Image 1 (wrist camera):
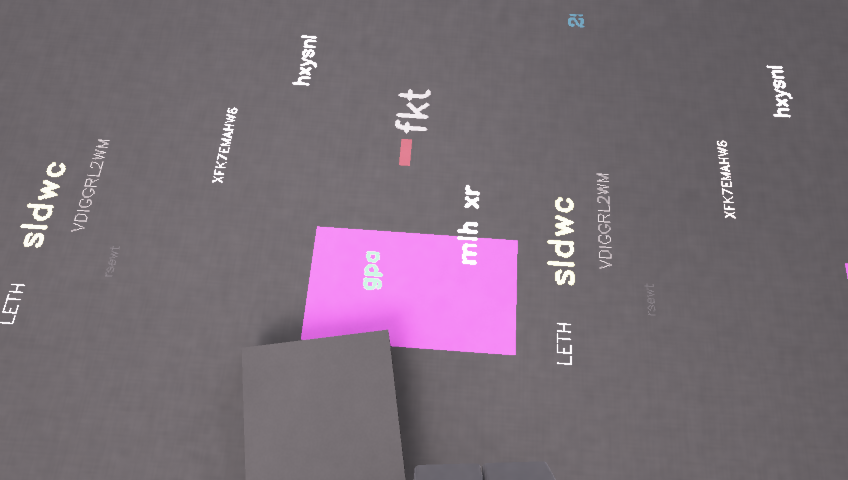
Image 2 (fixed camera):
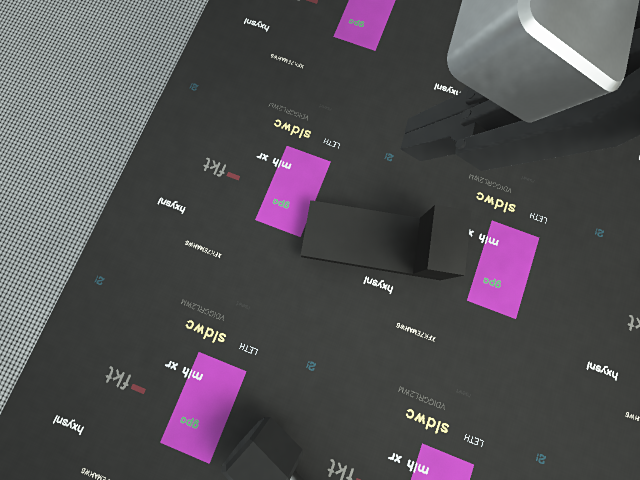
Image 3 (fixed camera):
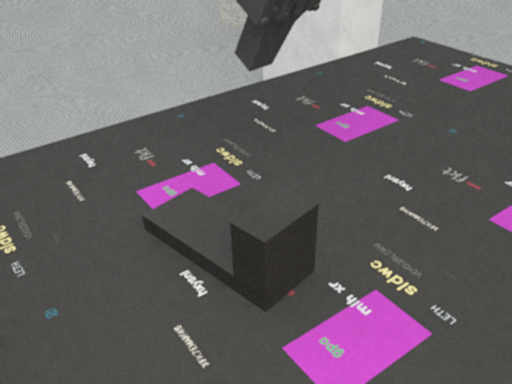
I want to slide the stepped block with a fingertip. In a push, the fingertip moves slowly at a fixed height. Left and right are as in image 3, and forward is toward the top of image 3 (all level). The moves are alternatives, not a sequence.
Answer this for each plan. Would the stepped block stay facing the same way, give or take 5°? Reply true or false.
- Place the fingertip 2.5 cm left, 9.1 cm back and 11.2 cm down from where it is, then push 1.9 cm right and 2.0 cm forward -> false
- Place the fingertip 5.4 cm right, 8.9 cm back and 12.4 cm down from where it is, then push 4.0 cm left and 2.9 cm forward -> true
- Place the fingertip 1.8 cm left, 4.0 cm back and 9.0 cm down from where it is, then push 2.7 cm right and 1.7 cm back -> true
